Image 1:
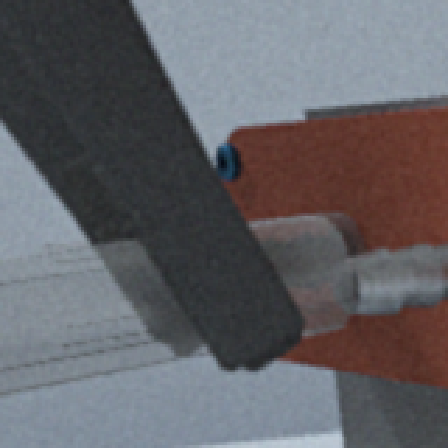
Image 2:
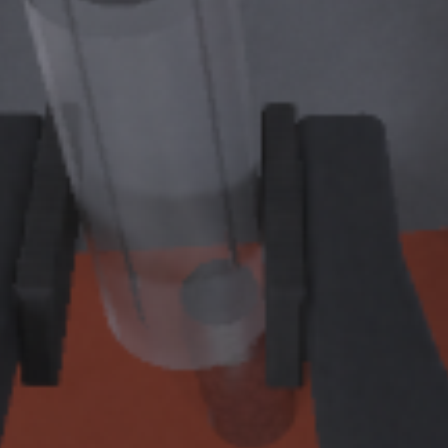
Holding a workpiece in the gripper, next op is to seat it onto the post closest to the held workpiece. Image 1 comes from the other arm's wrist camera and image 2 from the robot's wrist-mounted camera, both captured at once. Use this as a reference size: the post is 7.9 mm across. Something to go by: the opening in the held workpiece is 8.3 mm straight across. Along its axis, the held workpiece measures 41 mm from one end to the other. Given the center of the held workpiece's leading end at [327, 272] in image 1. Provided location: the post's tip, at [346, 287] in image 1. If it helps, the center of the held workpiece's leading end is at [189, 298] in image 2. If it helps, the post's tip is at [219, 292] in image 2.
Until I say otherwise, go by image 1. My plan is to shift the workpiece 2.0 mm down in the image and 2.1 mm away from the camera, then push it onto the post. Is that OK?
No. Tilt the workpiece's back end 3° towards the camera, pivoting on its leading end. Then make that move, and push it straight on.
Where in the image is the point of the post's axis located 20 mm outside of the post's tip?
[178, 313]
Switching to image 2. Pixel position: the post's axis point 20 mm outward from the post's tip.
[182, 157]
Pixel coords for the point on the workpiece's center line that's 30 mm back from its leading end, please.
[144, 65]
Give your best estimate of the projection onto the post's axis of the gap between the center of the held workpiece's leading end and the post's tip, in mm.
3.2 mm
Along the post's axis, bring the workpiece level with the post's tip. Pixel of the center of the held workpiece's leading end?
[195, 318]
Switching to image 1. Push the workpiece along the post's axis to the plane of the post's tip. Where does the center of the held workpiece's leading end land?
[352, 268]
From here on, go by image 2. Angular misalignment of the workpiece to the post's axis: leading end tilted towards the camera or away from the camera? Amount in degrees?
Towards, 1°
